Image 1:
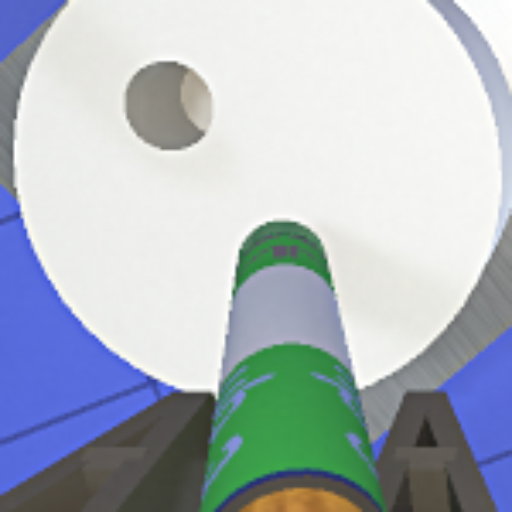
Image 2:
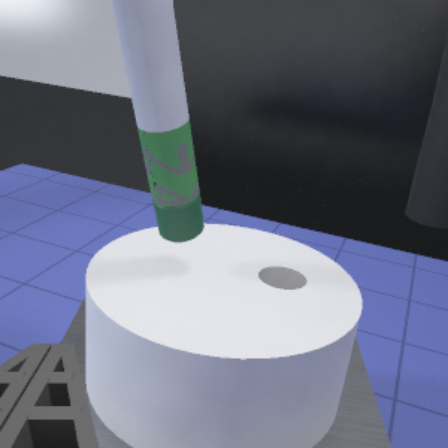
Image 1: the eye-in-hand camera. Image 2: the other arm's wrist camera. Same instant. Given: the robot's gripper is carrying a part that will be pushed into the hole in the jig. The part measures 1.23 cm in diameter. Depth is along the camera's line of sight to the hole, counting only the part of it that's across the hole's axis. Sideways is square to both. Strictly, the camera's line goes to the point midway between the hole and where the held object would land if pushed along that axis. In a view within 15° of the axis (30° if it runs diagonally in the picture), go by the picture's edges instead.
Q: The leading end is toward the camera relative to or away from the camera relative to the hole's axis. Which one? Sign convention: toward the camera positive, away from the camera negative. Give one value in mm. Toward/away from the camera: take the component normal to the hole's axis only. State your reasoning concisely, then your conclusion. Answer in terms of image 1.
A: Image 1: leading end at (282, 260), hole at (168, 106)
Image 2: leading end at (182, 231), hole at (282, 277)
Let g be the gap along the axis, d the offset away from image 1's camera, and s the offset downward in image 1
s ≈ 27.2 mm
In image 1 it looks -9.7 mm out along the axis: 0.38 g + 0.91 d - 0.18 s = -9.7
In image 2 it looks 7.7 mm out along the axis: 0.89 g + 0.44 d + 0.08 s = 7.7
Solving: g = 11.1 mm, d = -9.9 mm
So: 9.9
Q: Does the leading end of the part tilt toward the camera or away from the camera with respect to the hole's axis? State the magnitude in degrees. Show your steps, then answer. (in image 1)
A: Leading end at (282, 260)
50 mm back along its center line: (286, 359)
If it were straight, that would be at (134, 368)
The difference has a component of 131.3 px toward the camera
At about 9.66 px/mm, that's 131.3 / 9.66 = 13.6 mm
Its tail end leans asin(13.6 / 50) = 16° that way, so its leading end points away from the camera
So: Away, 16 degrees
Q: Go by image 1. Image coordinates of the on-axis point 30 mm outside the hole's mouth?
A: (73, 124)
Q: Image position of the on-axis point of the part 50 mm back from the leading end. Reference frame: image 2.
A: (149, 42)
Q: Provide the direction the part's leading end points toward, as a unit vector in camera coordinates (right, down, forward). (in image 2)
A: [0.12, 0.79, 0.61]
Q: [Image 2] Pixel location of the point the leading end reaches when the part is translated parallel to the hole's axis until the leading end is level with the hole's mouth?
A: (179, 267)
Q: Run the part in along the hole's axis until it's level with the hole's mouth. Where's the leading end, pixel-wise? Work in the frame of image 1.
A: (303, 245)
